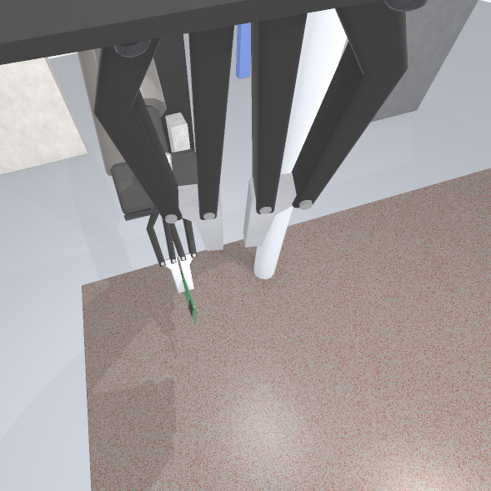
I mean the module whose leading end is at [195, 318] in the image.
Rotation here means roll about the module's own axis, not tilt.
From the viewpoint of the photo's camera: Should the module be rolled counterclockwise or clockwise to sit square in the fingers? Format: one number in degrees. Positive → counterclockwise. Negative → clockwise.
4.6
